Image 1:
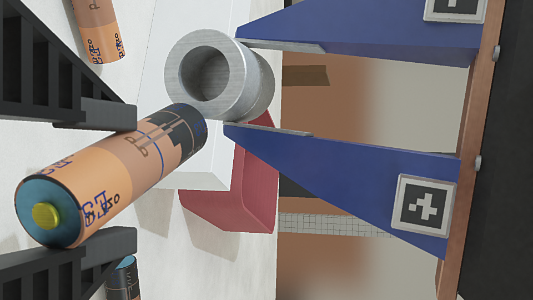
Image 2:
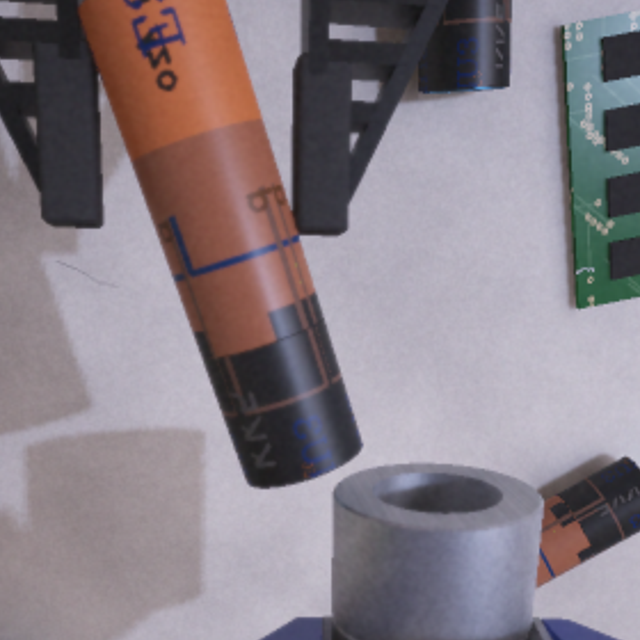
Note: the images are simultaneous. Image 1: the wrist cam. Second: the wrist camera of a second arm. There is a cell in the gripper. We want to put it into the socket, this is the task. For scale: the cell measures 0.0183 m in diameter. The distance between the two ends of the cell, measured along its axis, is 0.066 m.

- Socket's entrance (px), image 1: [203, 73]
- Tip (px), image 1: [183, 128]
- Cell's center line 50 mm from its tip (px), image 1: [91, 186]
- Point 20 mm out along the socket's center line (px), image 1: [176, 64]
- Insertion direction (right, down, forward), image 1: [0.28, -0.02, 0.96]
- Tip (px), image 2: [305, 464]
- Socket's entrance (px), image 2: [437, 491]
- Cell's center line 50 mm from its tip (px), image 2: [188, 115]
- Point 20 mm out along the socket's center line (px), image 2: [444, 355]
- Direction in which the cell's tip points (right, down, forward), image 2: [0.30, 0.90, 0.32]
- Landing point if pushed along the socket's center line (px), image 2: [305, 483]
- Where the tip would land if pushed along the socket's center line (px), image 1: [187, 128]
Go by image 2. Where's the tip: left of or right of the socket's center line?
Left
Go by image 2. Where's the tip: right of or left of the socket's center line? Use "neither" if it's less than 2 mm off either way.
Left
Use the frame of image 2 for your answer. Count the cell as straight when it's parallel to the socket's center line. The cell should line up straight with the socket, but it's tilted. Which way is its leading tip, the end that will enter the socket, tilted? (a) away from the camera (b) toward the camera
a
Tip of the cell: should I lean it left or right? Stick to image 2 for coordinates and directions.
Left.
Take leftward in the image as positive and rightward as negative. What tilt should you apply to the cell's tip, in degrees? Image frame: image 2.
18°
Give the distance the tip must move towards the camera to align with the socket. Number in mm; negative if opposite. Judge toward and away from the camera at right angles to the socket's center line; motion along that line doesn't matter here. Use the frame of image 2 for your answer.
2.5
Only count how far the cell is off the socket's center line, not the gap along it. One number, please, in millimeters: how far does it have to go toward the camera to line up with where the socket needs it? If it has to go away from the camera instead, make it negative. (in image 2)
+2.5 mm
